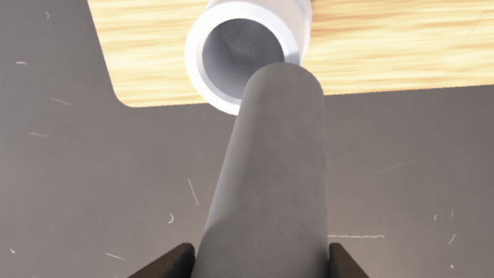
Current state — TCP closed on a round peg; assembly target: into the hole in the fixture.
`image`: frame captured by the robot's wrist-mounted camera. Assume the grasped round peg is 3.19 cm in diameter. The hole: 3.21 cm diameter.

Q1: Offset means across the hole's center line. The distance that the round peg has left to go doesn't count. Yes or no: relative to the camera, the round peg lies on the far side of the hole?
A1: Yes
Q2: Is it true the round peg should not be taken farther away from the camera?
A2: Yes
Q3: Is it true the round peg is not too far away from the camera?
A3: No
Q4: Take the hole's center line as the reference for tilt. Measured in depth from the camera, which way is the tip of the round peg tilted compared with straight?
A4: Toward the camera
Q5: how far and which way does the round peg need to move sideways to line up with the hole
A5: 19.7 mm left
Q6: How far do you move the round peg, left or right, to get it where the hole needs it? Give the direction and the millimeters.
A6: 19.7 mm left
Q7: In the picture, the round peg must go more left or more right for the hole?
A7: More left
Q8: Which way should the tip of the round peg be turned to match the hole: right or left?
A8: Right
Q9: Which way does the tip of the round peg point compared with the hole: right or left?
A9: Left
